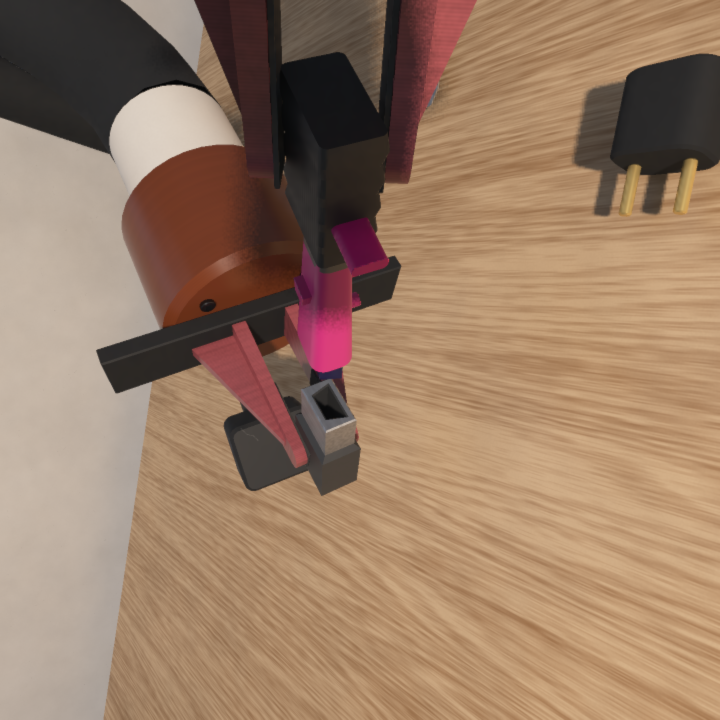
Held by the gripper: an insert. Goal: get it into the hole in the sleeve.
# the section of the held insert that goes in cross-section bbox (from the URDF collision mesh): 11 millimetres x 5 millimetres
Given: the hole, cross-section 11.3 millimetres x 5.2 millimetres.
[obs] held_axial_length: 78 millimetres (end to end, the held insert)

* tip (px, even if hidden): [323, 364]
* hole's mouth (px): [328, 403]
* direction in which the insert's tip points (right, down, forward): [-0.07, 0.43, 0.90]
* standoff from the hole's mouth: 18.8 mm
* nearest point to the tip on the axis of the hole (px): [330, 361]
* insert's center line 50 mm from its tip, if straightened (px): [327, 191]
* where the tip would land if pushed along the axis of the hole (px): [322, 406]
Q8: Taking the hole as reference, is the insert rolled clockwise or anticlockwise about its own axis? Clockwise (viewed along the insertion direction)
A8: clockwise
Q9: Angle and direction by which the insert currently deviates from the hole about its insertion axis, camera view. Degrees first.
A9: 5° clockwise
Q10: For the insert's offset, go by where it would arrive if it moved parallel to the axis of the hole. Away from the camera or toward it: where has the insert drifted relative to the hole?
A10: Toward it
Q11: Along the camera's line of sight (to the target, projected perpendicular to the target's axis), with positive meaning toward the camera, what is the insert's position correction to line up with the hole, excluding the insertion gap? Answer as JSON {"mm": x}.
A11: {"mm": -1.1}
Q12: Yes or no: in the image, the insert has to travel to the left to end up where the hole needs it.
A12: No
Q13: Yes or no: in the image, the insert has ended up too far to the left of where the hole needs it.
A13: Yes
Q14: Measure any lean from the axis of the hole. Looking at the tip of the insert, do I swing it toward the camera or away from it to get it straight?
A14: Toward
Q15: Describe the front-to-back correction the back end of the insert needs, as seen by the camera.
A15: Leaning away from the camera
